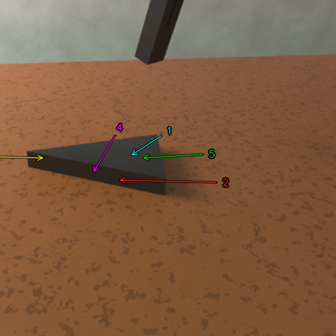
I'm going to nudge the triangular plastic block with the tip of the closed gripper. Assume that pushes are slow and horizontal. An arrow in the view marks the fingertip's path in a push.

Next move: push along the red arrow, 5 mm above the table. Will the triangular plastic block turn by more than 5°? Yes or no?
Yes
